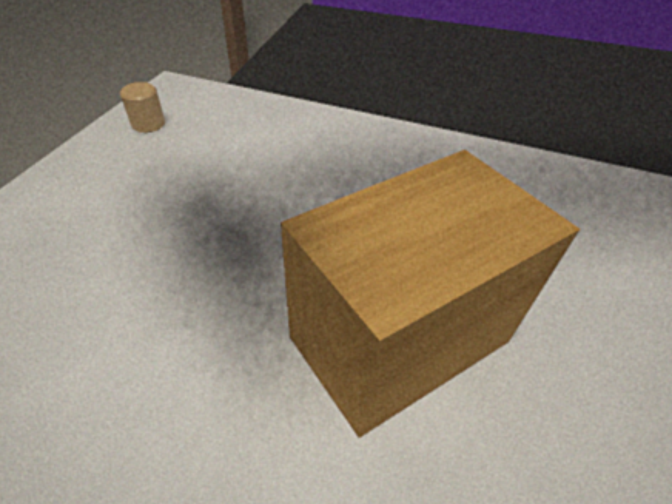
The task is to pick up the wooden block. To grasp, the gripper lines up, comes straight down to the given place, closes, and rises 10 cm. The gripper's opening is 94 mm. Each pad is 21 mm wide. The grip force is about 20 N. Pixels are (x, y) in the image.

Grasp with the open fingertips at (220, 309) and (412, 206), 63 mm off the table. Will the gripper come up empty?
Yes.
